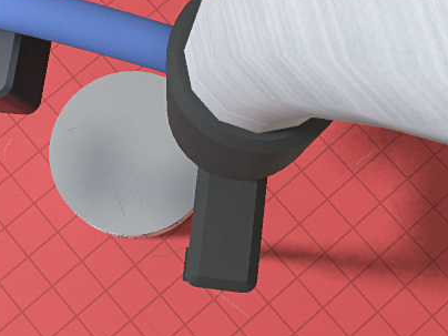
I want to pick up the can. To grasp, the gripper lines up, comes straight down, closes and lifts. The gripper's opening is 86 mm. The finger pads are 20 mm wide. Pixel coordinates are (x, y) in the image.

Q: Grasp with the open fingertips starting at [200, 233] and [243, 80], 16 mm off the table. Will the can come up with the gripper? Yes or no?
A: No
